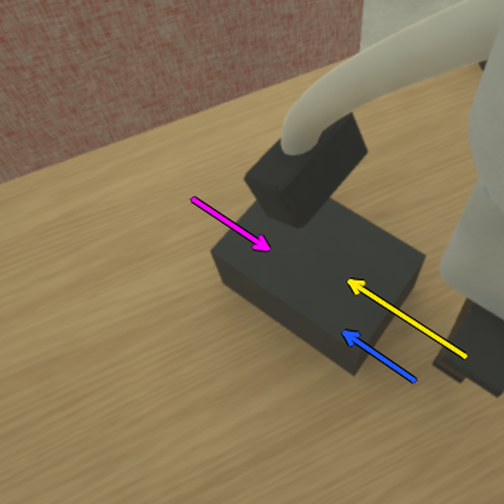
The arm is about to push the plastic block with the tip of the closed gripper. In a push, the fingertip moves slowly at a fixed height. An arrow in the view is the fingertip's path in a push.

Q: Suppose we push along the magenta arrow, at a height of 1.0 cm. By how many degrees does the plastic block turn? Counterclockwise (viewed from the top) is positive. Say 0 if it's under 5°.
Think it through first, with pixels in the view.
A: The push goes from (193, 199) to (267, 248).
In the view, it goes mostly right.
The center of mass is at (318, 270). Projected to the push's height, it's at (318, 278).
The push's line passes through the center of mass.
Pushing right, through the center of mass, slides it with almost no turn.
Answer: 0
